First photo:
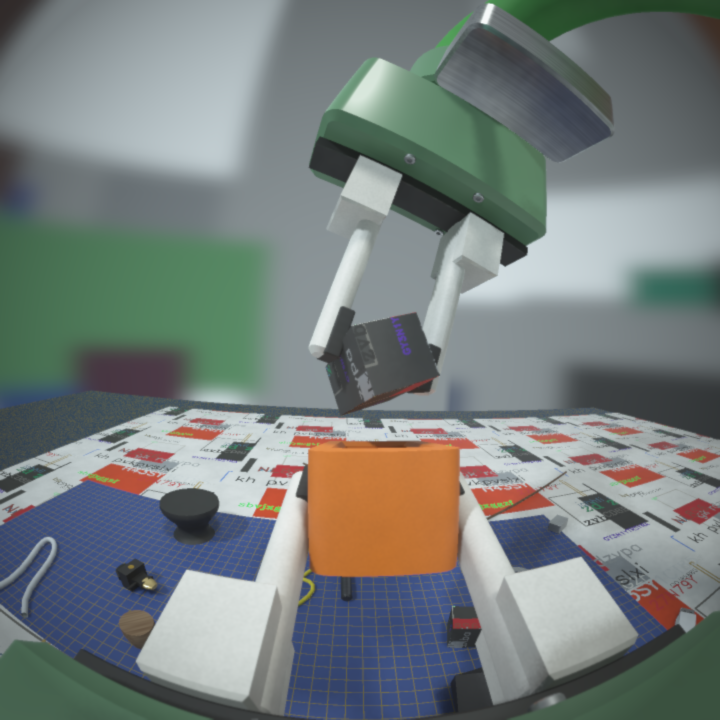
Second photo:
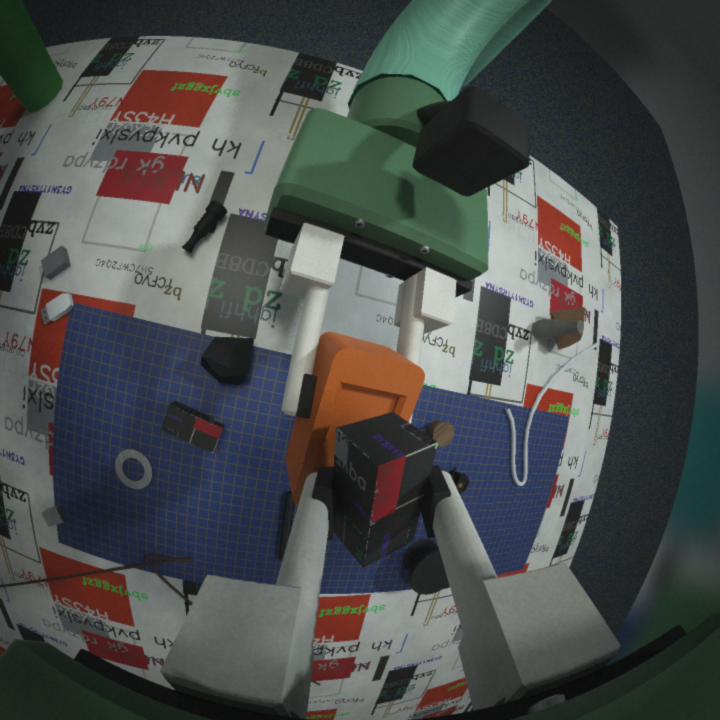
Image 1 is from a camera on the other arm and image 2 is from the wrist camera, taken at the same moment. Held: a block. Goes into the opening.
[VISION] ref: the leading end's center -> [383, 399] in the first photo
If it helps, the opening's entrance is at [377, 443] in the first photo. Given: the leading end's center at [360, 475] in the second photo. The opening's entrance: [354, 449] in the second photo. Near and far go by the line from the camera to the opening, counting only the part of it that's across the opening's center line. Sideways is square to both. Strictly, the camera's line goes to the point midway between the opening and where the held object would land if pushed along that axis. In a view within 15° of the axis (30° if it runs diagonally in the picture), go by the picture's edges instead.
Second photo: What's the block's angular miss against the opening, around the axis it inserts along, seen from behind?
16 degrees counterclockwise
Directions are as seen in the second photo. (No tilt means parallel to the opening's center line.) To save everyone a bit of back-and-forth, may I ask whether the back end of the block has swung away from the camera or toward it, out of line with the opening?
Away
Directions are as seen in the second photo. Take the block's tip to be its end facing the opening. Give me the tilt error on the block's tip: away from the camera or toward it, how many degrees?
Toward the camera, 12°
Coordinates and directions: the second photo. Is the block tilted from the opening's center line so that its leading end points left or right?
Left
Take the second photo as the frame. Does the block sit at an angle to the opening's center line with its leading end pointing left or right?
Left
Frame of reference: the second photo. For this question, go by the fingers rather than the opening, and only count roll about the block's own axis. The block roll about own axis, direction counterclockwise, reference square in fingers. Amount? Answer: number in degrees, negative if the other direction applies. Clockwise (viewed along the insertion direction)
-5
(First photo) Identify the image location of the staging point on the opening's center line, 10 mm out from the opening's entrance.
[377, 416]
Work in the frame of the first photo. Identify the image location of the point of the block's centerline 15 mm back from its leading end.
[370, 360]
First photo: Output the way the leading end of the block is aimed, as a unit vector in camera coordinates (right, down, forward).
[0.31, 0.93, -0.19]
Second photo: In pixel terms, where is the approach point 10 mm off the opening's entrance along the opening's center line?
[361, 462]
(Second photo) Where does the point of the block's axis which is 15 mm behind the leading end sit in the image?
[385, 499]
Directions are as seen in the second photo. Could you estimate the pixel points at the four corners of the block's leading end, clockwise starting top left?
[335, 427], [392, 411], [378, 508], [331, 528]
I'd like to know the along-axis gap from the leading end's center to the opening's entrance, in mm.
16.2
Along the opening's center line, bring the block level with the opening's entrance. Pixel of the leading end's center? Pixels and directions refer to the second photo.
[348, 452]
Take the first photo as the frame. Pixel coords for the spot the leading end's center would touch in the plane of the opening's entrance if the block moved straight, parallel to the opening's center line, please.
[383, 443]
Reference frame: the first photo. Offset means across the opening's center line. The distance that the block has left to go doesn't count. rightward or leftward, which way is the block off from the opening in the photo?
rightward
